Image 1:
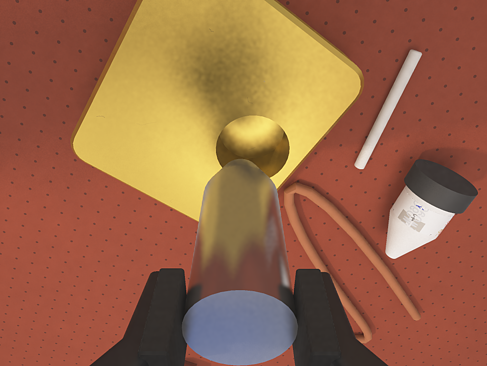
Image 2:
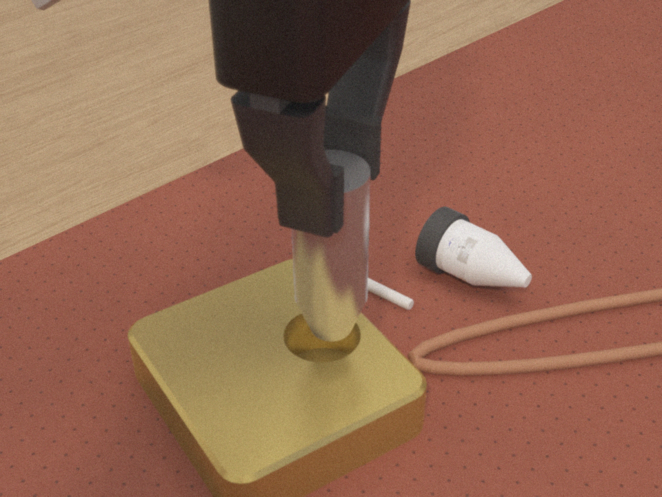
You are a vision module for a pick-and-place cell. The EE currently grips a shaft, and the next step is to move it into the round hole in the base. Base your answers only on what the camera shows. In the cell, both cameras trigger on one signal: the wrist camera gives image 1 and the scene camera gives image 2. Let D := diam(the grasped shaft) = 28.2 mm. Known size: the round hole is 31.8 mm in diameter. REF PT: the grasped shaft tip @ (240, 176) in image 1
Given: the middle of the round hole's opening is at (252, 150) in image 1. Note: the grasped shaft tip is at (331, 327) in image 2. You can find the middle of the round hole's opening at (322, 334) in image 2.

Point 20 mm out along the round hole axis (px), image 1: (254, 173)
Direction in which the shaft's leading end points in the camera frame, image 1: [-0.01, -0.52, 0.86]
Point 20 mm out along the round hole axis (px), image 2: (321, 298)
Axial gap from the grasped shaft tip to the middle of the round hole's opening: 11.0 mm
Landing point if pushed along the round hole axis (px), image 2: (331, 347)
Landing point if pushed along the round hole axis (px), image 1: (240, 163)
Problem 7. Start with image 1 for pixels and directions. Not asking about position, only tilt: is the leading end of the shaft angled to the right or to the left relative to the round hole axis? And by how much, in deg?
0°
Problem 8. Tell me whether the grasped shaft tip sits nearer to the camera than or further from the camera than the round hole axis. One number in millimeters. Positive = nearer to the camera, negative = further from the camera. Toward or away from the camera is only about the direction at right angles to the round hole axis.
-6.2
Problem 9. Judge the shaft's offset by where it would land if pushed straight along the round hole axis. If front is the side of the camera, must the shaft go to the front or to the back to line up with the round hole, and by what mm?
To the front, 6.2 mm.
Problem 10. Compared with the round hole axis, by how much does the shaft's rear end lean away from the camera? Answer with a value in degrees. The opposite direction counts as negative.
0
